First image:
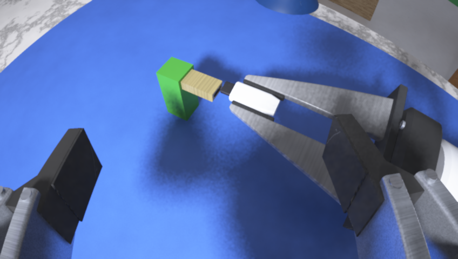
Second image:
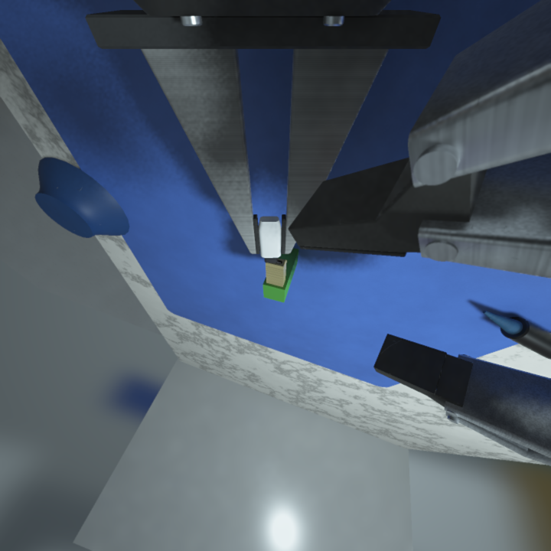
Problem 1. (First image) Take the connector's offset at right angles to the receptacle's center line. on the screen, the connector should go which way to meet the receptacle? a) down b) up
a
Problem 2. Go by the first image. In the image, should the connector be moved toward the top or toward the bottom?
Bottom
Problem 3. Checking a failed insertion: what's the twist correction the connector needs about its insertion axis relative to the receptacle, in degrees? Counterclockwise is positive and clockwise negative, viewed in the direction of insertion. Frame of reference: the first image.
-17°
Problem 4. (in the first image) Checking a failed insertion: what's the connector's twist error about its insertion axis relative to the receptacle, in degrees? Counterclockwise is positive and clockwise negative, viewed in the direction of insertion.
17°
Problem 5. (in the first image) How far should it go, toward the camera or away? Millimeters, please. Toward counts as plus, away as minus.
-1 mm
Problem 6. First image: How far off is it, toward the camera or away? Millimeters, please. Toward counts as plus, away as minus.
+1 mm
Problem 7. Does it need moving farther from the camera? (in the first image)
Yes.
